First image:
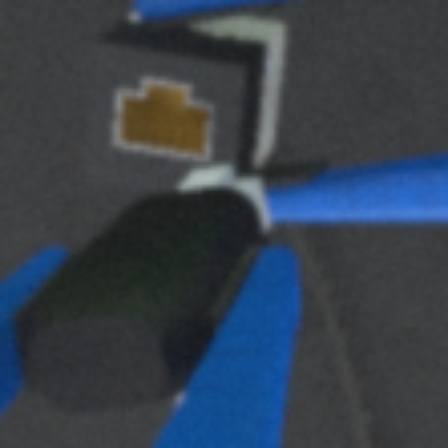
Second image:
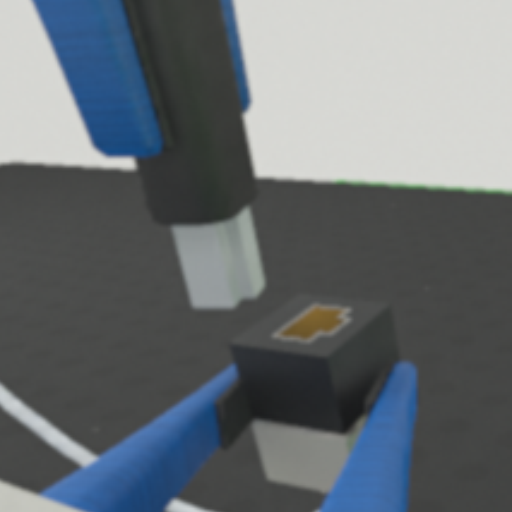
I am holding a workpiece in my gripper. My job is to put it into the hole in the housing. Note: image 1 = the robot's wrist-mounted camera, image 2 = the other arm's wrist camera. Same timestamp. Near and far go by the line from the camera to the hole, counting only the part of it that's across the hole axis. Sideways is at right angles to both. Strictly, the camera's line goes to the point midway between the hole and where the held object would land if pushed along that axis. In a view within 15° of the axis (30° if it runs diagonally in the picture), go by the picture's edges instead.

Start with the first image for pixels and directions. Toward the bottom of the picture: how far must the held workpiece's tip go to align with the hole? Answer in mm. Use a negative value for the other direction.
-8

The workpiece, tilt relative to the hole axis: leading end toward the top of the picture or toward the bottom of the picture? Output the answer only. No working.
Down

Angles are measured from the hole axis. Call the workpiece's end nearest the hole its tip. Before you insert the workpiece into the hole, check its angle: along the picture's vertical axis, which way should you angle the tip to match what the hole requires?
Up

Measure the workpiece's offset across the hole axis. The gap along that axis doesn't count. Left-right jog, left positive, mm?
10 mm

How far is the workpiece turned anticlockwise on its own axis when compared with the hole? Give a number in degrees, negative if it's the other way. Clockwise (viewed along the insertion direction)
19

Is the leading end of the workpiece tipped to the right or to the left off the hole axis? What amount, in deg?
1° left
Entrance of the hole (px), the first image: (163, 125)
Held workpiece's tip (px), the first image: (222, 207)
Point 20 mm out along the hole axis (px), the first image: (121, 168)
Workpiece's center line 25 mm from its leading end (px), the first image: (175, 266)
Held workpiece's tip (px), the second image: (227, 292)
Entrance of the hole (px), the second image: (312, 322)
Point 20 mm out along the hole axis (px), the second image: (288, 217)
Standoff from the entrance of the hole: 10 mm
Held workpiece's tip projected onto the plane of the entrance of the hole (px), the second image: (242, 347)
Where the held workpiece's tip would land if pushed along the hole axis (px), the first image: (238, 183)
